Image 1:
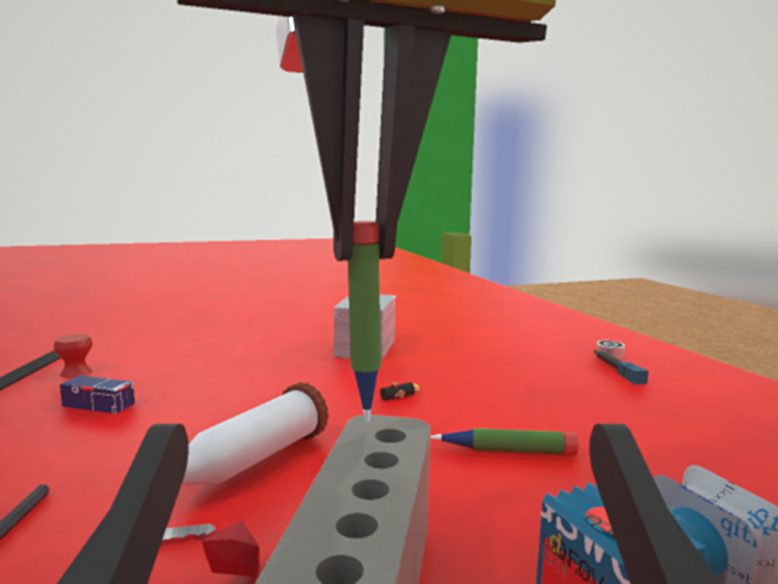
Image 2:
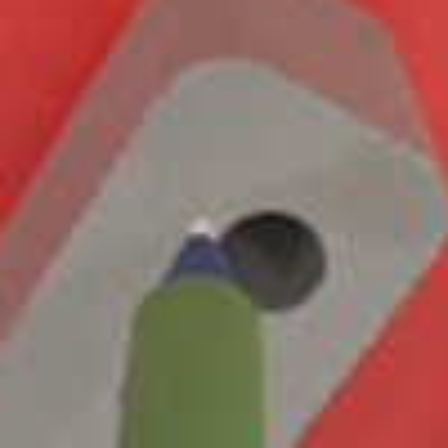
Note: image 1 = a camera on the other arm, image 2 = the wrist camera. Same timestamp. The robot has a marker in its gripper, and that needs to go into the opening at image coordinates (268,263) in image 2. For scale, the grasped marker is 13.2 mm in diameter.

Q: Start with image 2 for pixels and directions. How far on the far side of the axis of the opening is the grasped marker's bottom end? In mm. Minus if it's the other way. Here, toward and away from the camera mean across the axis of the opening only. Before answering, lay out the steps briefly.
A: Image 2: leading end at (201, 224), opening at (268, 263)
Image 1: leading end at (367, 421), opening at (390, 435)
Let g be the gap along the axis, d the offset away from image 2's camera, and s the offset to the right in image 2
s ≈ -7.5 mm
In image 2 it looks -5.3 mm out along the axis: 0.46 g + 0.89 d + 0.04 s = -5.3
In image 1 it looks 5.7 mm out along the axis: 0.9 g - 0.39 d + 0.19 s = 5.7
Solving: g = 4.5 mm, d = -7.9 mm
Answer: -7.9
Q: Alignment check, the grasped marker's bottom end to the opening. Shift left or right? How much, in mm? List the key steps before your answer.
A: Leading end at (201, 224), opening at (268, 263)
Gap along the axis ≈ 4.5 mm
Pushed straight in, it lands at (200, 207)
Its miss has a component of 63.9 px left
Scale that way ≈ 8.56 px/mm
Offset = 63.9 / 8.56 = 7.5 mm
Answer: Right, 7.5 mm
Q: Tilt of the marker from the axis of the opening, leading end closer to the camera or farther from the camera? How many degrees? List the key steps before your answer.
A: Leading end at (201, 224)
30 mm back along its center line: (195, 357)
If it were straight, that would be at (205, 357)
The difference has a component of 1.2 px closer to the camera
At about 8.97 px/mm, that's 1.2 / 8.97 = 0.1 mm
Its rear end leans asin(0.1 / 30) = 0° that way
Answer: 0 degrees
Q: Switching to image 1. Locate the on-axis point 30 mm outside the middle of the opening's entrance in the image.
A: (391, 369)
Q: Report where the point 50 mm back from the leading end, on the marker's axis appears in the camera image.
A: (364, 311)
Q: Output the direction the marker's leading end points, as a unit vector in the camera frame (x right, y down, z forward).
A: [0.02, 0.98, 0.21]
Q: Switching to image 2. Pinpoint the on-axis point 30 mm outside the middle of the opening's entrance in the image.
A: (283, 397)
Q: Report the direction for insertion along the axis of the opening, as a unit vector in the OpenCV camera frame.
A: [0.00, -0.46, 0.89]
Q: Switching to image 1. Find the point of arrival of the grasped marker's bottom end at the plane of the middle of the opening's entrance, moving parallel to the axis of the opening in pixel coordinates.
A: (367, 431)
